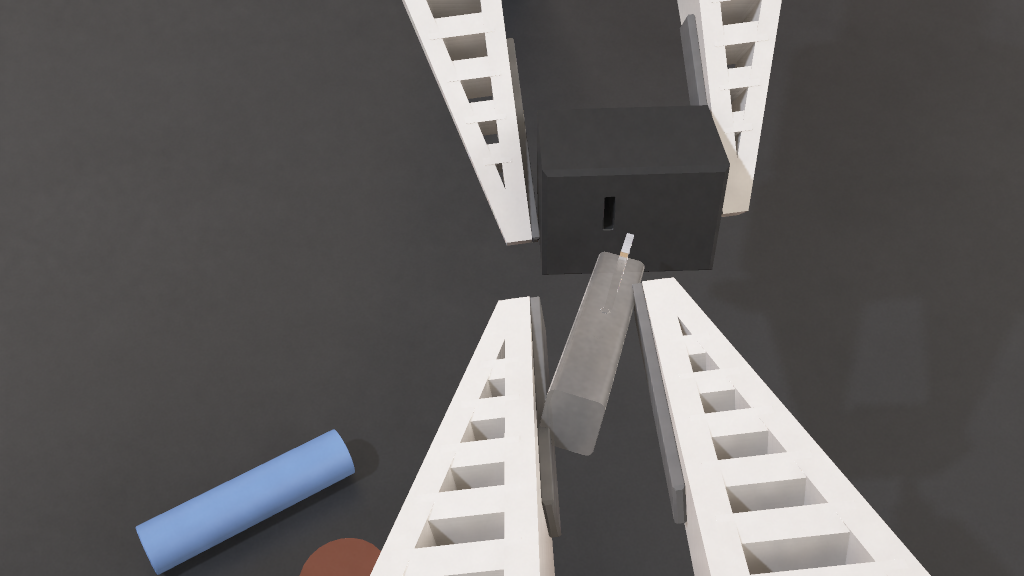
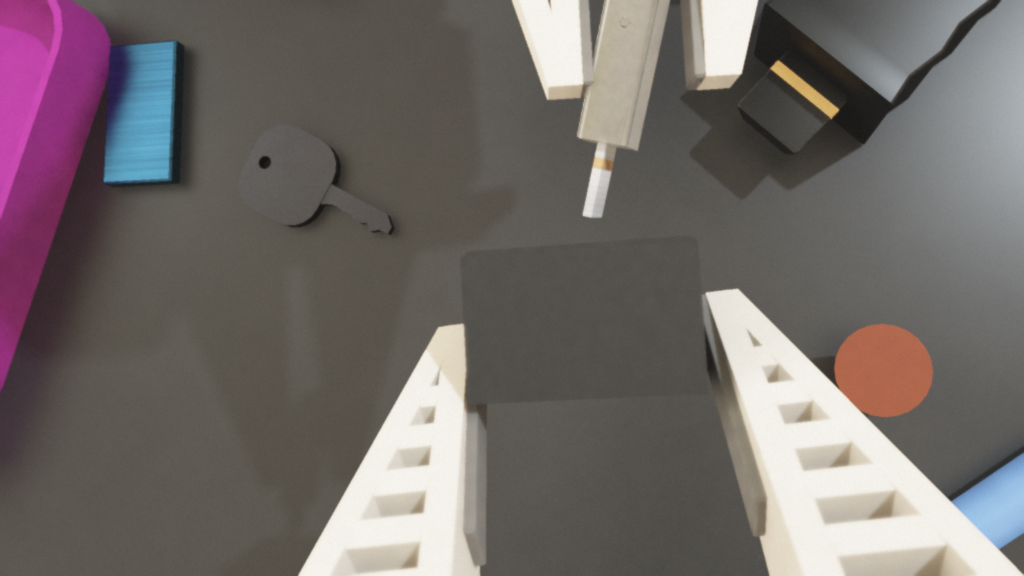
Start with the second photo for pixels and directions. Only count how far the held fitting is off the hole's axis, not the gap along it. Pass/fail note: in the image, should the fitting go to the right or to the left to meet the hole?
To the right
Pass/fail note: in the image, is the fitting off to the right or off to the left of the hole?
Off to the left
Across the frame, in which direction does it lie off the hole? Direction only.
left
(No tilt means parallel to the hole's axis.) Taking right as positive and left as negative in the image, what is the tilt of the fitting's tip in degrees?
-15°
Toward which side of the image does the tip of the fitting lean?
Left
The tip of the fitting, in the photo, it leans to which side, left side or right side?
left
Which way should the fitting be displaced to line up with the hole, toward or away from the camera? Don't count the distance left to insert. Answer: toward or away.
toward
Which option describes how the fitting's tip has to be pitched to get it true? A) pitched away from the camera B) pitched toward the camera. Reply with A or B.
B
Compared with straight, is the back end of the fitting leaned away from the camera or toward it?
Toward the camera
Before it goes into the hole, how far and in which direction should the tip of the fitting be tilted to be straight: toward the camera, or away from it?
11° toward the camera
